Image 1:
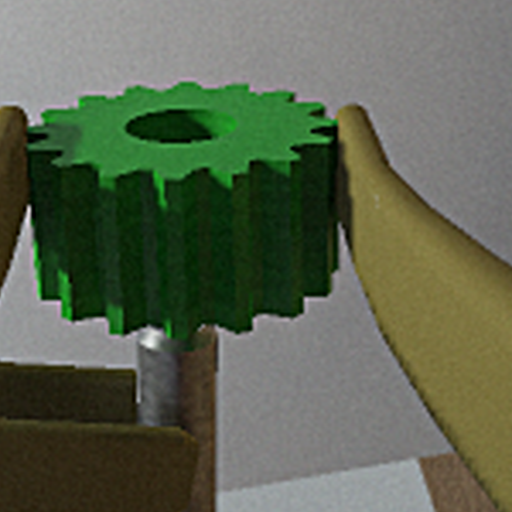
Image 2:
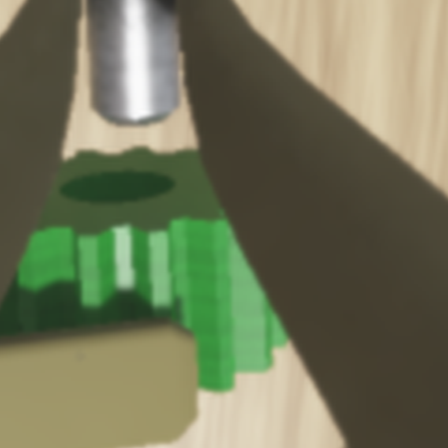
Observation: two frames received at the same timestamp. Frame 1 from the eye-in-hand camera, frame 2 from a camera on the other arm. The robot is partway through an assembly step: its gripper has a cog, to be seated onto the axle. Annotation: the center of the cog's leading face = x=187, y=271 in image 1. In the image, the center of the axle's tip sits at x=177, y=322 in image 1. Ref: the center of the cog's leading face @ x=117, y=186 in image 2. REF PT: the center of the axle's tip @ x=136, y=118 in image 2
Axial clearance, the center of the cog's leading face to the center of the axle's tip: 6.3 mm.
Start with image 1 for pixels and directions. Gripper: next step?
Swing the cog's rear end 2 deg right, pivoting on its leading end. Move the cog 1 mm left and 2 mm away from the camera. Then slide it straight on.
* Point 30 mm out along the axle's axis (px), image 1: x=175, y=25
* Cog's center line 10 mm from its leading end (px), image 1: x=182, y=173
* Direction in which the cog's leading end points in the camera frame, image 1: [0.04, 0.94, 0.34]
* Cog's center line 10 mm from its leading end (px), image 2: x=123, y=294
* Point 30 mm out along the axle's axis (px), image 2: x=151, y=436
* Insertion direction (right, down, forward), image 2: [-0.04, -0.99, -0.16]
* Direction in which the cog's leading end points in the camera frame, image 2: [-0.05, -0.99, -0.13]
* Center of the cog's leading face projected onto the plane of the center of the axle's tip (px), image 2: x=113, y=118
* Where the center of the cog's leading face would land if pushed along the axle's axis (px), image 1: x=187, y=330
